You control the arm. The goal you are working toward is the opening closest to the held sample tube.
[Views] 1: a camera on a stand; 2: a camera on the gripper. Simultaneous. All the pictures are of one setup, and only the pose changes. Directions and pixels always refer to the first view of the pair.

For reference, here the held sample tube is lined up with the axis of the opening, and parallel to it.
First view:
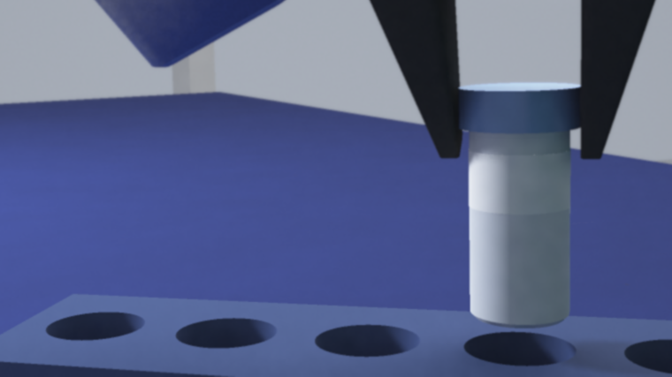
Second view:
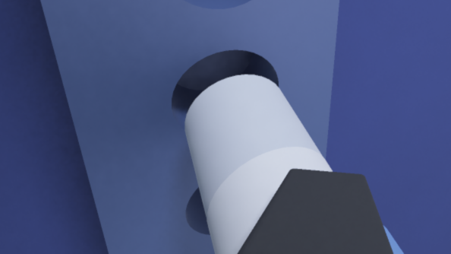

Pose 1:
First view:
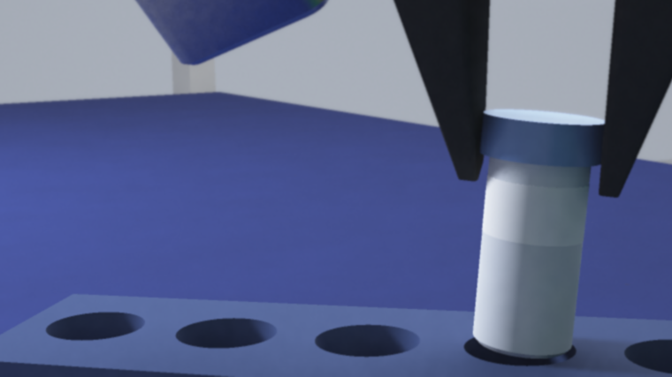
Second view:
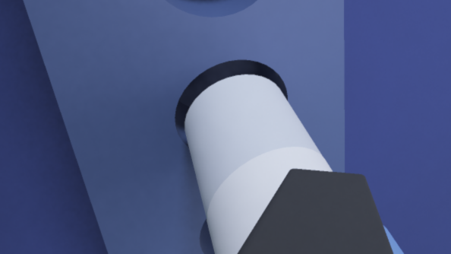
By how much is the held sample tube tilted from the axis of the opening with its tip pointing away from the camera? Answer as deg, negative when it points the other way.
0

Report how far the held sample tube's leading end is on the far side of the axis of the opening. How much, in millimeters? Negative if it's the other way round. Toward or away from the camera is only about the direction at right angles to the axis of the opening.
0

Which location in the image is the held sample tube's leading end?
x=521, y=343

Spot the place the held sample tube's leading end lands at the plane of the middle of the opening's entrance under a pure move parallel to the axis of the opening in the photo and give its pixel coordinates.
x=521, y=348
